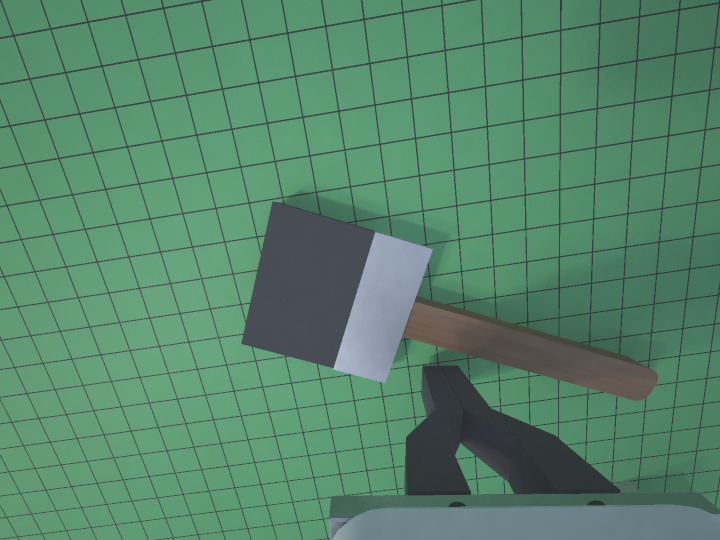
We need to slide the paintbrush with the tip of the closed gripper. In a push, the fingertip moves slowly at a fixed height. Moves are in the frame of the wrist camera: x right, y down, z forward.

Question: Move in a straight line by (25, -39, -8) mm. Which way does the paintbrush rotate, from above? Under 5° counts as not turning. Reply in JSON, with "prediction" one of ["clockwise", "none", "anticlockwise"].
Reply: {"prediction": "anticlockwise"}

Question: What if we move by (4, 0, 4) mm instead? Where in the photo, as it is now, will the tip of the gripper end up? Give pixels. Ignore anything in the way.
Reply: (445, 376)

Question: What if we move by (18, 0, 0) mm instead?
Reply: (474, 380)
